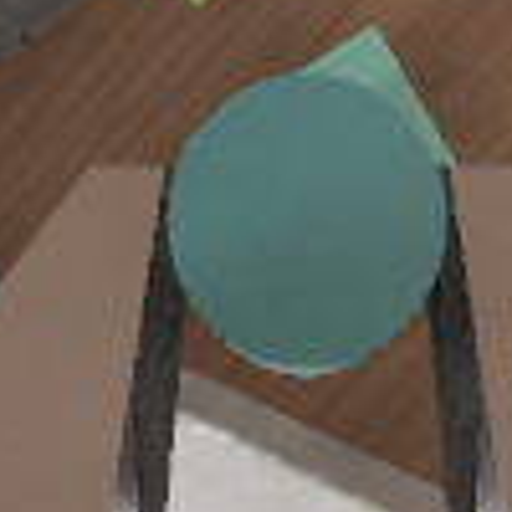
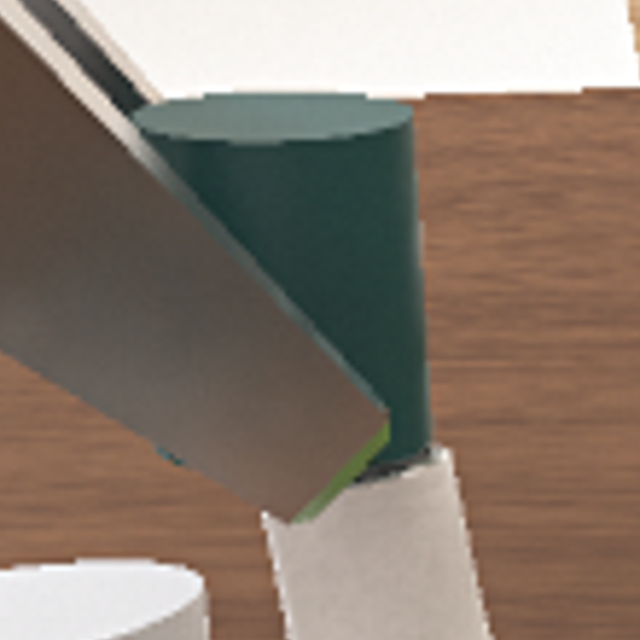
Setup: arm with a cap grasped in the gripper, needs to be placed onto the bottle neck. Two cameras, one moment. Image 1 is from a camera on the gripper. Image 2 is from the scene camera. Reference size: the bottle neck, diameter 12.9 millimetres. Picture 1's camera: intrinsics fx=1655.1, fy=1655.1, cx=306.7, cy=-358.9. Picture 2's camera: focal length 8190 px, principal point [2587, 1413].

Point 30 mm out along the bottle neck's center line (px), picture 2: [258, 26]
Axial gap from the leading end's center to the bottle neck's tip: 2.1 mm
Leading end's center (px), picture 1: [307, 247]
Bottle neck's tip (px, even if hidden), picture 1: [305, 199]
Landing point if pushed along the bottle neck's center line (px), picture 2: [300, 475]
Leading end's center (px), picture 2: [294, 446]
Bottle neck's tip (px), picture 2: [352, 465]
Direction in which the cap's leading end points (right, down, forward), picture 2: [-0.03, 0.94, 0.34]
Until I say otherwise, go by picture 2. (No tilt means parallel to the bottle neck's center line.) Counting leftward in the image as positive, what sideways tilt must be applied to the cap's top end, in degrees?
8°
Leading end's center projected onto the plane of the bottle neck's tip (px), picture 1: [308, 246]
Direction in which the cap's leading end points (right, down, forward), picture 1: [0.00, 0.43, 0.90]
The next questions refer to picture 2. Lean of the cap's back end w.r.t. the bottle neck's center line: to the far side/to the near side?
Near side
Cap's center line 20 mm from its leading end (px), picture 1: [307, 219]
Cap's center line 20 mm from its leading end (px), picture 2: [274, 152]
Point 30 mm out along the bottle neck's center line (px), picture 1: [282, 211]
